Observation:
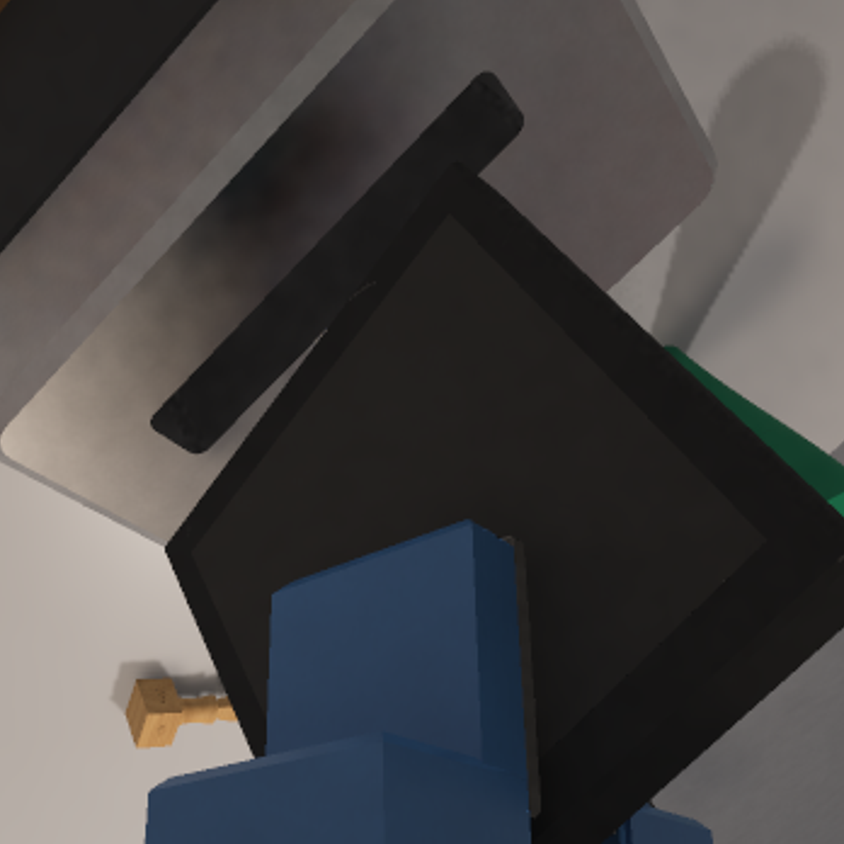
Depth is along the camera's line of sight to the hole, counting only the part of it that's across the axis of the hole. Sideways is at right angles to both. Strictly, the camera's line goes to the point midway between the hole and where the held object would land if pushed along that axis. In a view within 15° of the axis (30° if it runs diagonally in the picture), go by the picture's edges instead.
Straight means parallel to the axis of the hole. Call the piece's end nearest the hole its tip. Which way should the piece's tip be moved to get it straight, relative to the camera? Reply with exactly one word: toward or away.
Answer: away
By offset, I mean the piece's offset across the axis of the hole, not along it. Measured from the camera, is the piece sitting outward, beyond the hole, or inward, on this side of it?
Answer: Outward
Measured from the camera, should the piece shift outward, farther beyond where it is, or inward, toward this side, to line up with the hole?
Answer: Inward
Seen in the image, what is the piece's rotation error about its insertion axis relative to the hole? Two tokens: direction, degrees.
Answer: anticlockwise 10
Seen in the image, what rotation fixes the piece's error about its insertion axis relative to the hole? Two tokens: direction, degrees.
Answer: clockwise 10
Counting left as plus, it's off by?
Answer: 8 mm
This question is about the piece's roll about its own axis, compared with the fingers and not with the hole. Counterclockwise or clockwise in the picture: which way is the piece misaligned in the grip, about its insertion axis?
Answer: counterclockwise
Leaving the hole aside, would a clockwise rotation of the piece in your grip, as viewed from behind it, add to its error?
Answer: No
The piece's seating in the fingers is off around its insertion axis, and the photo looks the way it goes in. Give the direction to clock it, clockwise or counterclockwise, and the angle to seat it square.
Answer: clockwise, 4°
